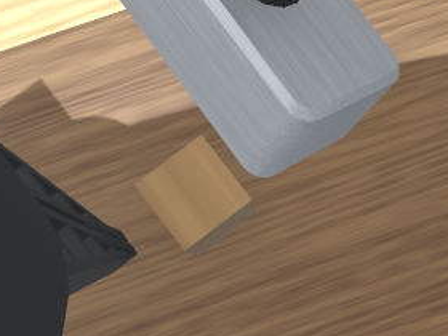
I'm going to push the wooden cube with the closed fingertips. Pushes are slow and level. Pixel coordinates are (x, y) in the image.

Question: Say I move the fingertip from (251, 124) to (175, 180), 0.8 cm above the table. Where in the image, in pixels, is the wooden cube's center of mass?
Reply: (199, 199)

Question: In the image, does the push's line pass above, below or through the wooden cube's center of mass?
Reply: Above it

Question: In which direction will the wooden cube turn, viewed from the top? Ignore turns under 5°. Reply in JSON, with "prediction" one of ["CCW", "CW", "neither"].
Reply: {"prediction": "CCW"}
